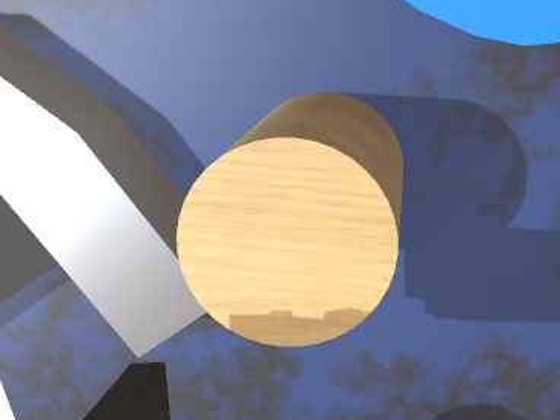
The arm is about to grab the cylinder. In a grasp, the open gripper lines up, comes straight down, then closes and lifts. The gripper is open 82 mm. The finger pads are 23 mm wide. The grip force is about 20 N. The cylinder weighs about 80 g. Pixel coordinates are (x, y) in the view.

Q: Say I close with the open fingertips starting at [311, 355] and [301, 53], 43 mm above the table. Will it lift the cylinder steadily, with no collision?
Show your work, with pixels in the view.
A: Way in: clear.
The fingers overlap it by 26 mm from their tips.
Width at the pads: 49 mm
Once gripped, the pads press on it head-on.
Weight: about 80 g
Center of mass: [310, 200], 0 mm horizontally from the middle of where it's gripped
The pads can hold that.
Answer: Yes
